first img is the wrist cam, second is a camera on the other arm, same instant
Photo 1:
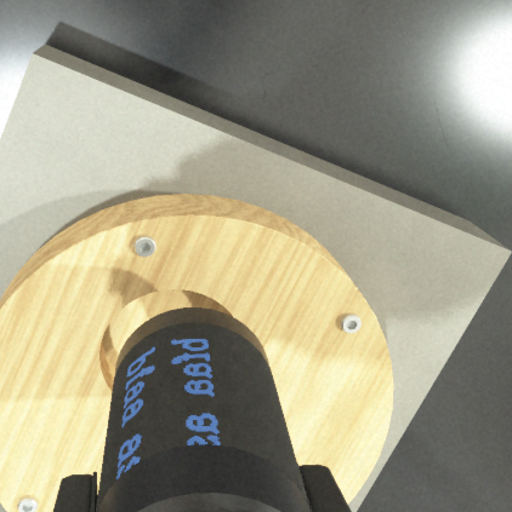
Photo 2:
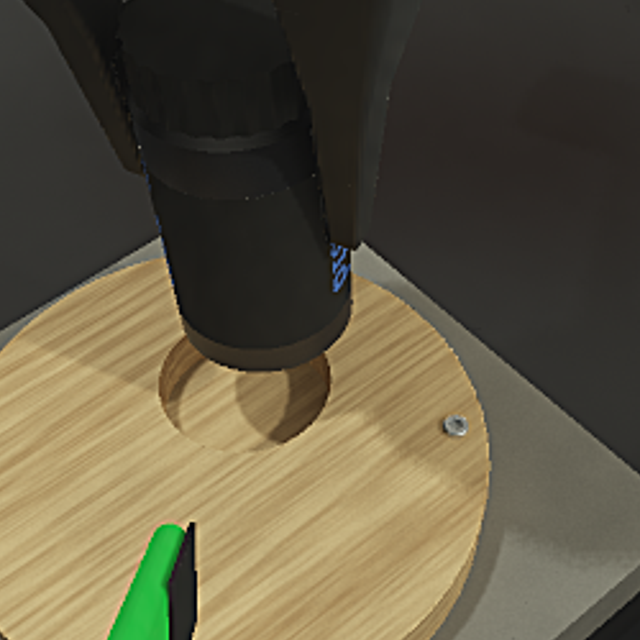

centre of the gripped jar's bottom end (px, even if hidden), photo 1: (192, 373)
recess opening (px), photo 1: (172, 355)
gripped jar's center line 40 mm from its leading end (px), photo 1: (199, 485)
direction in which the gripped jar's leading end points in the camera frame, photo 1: [0.00, -0.24, 0.97]
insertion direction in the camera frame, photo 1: [-0.06, -0.26, 0.96]
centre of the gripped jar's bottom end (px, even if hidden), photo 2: (267, 311)
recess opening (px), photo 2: (244, 380)
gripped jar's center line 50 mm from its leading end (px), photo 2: (242, 143)
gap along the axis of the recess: 20 mm
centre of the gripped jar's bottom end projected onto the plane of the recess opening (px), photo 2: (272, 363)
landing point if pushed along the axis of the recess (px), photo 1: (185, 332)
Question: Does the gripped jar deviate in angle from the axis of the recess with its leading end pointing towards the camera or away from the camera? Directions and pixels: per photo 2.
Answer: towards
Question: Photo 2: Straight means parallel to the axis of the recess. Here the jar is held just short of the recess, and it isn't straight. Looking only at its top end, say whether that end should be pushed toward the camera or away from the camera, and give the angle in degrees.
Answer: Toward the camera, 3°
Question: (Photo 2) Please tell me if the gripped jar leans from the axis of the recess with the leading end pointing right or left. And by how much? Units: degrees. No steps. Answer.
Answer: right, 2°
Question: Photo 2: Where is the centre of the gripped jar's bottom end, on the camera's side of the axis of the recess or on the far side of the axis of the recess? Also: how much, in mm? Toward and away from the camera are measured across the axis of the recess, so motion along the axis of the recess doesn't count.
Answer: far side, 4 mm
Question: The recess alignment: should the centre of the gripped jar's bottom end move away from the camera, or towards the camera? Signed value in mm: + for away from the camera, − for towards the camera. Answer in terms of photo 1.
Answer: 7
